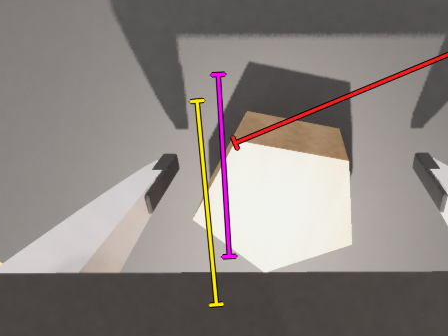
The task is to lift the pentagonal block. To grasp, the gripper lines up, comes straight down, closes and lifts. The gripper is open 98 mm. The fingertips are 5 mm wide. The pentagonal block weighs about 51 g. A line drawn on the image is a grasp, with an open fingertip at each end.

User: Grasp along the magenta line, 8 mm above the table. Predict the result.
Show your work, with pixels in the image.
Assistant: Open fingertips: (229, 256) and (218, 74)
Way in: clear.
The fingers overlap it by 20 mm from their tips.
They meet a corner or a slope.
That's too steep for friction to hold.
Answer: It slips out as the fingers close.
